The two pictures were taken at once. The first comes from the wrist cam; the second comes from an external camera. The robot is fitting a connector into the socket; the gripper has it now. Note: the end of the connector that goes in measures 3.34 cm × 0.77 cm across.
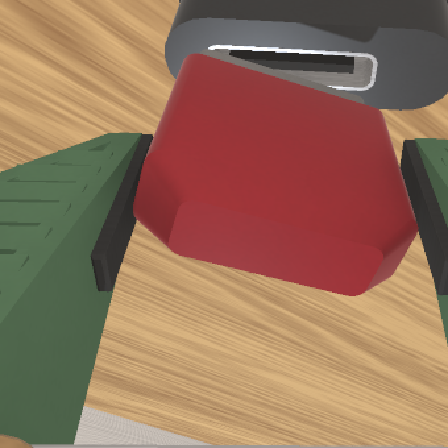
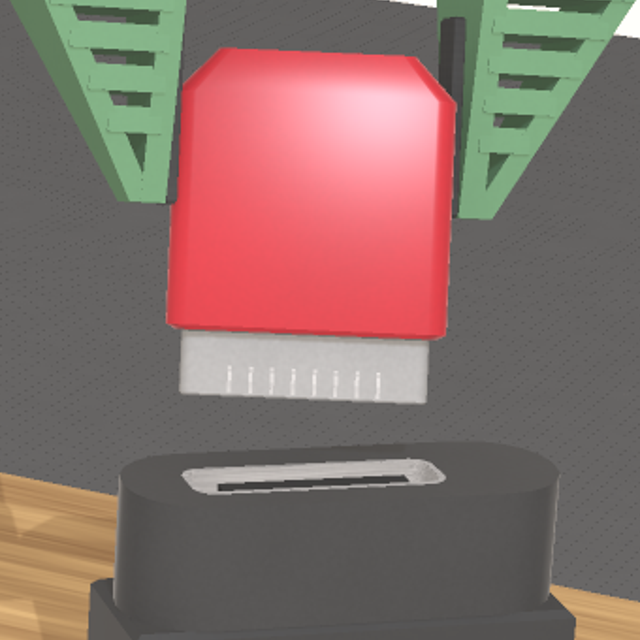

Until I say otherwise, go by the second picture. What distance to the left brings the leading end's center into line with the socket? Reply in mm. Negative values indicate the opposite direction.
-2.3
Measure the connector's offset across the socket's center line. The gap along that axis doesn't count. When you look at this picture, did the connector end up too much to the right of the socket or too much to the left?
left
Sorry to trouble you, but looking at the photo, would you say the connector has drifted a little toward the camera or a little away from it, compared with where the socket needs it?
away
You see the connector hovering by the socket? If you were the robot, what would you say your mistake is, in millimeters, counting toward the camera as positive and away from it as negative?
-2.3 mm
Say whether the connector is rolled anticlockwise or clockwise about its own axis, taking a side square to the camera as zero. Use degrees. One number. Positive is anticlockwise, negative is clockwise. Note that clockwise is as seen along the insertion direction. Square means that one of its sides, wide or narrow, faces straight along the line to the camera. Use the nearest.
1
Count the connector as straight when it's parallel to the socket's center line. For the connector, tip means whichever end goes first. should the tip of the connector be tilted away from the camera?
yes
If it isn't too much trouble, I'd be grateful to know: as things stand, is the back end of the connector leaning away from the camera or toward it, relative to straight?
Away
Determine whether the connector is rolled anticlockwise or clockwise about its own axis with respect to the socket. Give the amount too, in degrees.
clockwise, 18 degrees
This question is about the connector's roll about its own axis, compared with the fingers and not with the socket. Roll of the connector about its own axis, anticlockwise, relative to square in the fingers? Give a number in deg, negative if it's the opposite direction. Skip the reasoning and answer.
-17
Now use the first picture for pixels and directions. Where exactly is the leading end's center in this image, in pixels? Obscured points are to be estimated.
(280, 89)
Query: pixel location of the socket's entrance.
(290, 68)
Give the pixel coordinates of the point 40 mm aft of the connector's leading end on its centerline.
(277, 217)
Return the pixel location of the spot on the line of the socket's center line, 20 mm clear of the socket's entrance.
(283, 136)
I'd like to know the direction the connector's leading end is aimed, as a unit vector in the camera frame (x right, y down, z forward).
[-0.01, -0.52, 0.85]
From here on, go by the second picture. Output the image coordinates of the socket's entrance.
(314, 476)
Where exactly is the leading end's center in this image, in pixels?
(302, 398)
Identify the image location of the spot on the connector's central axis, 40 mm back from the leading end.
(315, 103)
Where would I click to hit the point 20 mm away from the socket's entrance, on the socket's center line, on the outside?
(323, 335)
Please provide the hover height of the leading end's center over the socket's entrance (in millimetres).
10.2 mm
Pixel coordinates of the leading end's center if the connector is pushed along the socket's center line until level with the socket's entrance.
(297, 469)
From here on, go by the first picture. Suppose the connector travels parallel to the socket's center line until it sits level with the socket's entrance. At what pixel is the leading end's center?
(284, 56)
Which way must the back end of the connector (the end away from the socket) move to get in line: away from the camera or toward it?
Away from the camera
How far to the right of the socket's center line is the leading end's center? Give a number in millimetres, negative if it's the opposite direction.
-1.7
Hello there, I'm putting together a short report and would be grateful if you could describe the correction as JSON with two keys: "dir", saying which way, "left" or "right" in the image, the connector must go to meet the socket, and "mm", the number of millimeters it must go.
{"dir": "right", "mm": 1.7}
